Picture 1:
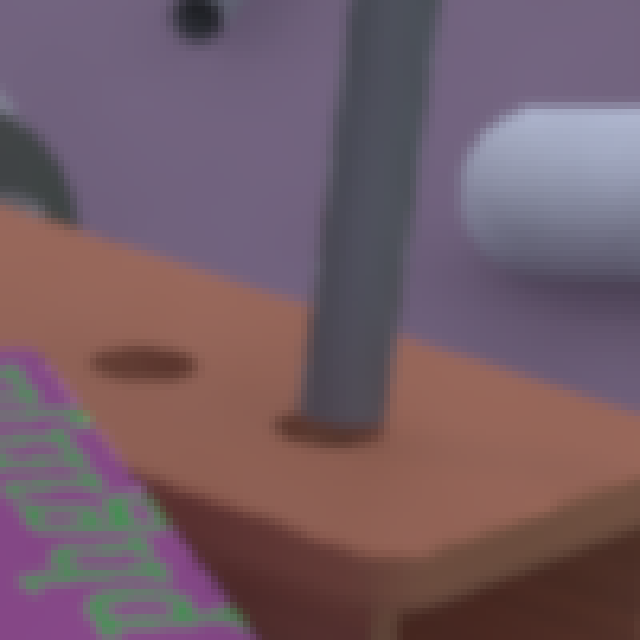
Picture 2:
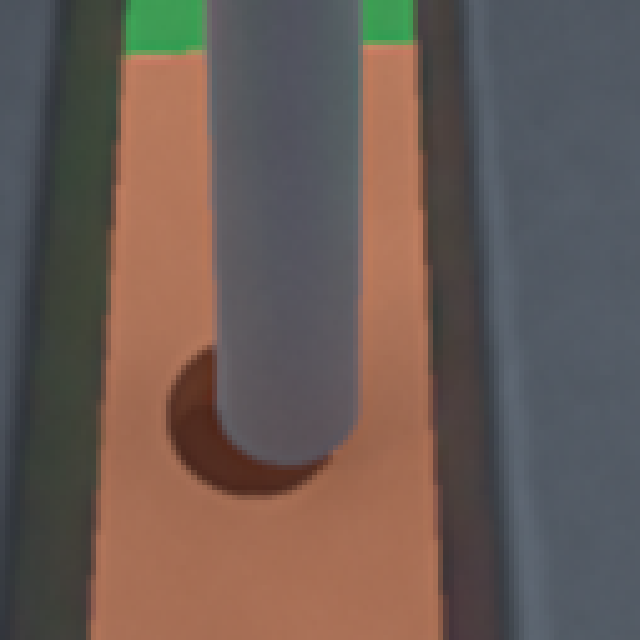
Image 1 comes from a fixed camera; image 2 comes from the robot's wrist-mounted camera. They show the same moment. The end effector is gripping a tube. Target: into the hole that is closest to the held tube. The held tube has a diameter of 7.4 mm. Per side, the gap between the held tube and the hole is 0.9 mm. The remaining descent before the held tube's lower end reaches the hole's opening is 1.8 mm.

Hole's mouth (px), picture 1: (329, 427)
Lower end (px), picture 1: (342, 413)
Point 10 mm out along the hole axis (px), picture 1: (334, 312)
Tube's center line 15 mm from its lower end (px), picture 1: (364, 235)
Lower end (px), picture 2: (289, 401)
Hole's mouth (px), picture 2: (255, 413)
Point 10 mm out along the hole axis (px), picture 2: (253, 309)
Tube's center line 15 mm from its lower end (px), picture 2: (286, 210)
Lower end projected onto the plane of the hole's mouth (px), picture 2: (289, 419)
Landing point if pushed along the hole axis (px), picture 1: (341, 434)
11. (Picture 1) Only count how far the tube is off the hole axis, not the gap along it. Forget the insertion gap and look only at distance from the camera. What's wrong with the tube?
Too close to the camera.
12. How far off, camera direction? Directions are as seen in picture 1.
1.5 mm too close to the camera.
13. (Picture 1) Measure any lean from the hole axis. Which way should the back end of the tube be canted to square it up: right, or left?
It should be canted left.
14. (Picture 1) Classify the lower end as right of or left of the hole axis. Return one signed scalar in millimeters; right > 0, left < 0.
1.0
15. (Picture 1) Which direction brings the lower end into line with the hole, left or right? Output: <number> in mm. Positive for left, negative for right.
1.0
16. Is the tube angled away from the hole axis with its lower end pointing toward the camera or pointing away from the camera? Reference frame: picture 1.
Toward
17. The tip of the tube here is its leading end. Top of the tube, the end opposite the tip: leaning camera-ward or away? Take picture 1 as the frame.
Away
